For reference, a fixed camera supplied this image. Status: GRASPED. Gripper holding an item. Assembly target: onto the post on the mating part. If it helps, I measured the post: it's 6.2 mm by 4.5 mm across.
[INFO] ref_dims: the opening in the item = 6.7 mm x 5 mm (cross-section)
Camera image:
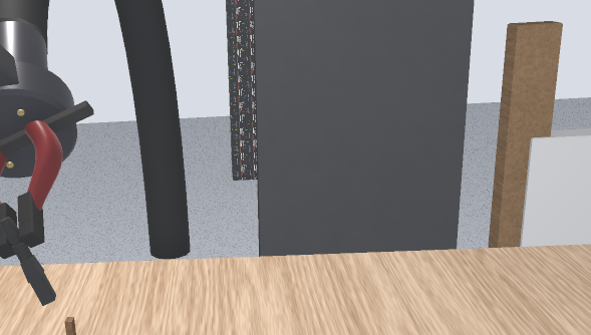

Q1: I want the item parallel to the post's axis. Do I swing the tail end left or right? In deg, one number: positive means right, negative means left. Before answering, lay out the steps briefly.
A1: Lower end at (49, 300)
50 mm back along its center line: (10, 230)
If it were straight, that would be at (39, 224)
The difference has a component of 29.8 px left
At about 1.72 px/mm, that's 29.8 / 1.72 = 17.3 mm
Its tail end leans asin(17.3 / 50) = 20° that way, so its lower end points right
Answer: +20
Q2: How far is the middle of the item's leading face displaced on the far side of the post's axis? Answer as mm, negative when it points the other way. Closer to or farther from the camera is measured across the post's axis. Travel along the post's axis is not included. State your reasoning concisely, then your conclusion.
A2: Lower end at (49, 300), post at (69, 319)
Gap along the axis ≈ 13.1 mm
Pushed straight on, it lands at (52, 319)
Its miss has a component of 2.4 px to the far side
Scale that way ≈ 0.73 px/mm
Offset = 2.4 / 0.73 = 3.3 mm
Answer: +3.3
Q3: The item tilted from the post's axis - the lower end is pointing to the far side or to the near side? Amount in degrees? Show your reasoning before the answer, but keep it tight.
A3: If it were straight, the item would be seen about 65° from end-on
It's seen about 74° from end-on
Its tail end leans 74 - 65 = 9° to the far side, so its lower end points to the near side
Answer: Near side, 9°
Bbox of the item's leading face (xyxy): [42, 294, 56, 306]
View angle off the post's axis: 63°
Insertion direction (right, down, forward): [0.06, 0.94, 0.32]
